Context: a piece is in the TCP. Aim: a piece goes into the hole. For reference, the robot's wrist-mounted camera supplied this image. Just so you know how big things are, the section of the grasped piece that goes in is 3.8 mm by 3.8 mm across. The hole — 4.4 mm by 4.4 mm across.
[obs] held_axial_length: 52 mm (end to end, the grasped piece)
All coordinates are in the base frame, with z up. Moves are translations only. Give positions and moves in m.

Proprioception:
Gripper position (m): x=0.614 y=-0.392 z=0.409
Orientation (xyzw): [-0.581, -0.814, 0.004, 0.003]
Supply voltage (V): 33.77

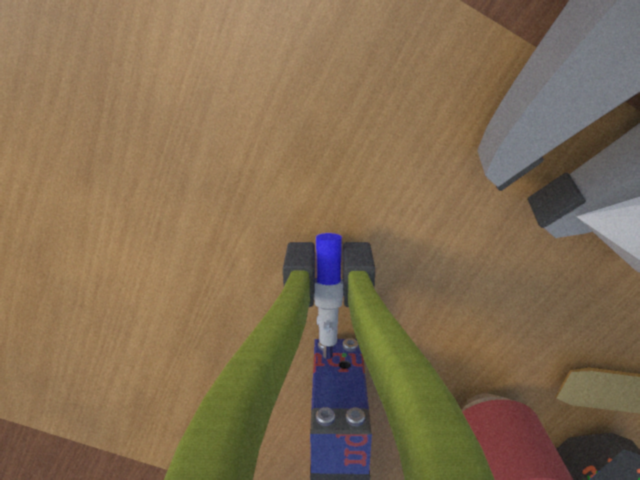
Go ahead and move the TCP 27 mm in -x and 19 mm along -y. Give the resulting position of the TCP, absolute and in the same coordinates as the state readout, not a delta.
x=0.587 y=-0.411 z=0.409
